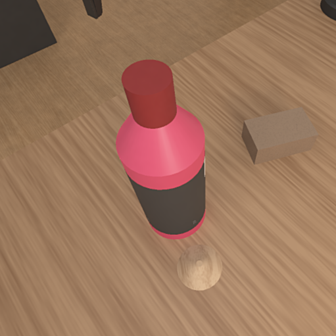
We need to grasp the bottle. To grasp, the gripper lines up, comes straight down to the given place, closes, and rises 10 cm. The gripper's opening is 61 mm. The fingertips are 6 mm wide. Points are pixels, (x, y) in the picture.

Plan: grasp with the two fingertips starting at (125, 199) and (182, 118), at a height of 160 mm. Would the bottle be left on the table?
Yes
